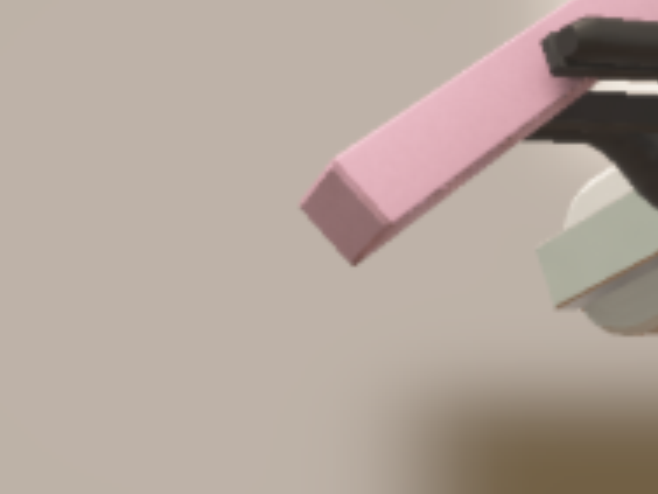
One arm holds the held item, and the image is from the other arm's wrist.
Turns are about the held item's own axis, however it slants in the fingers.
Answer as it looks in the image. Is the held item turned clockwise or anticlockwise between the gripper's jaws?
anticlockwise
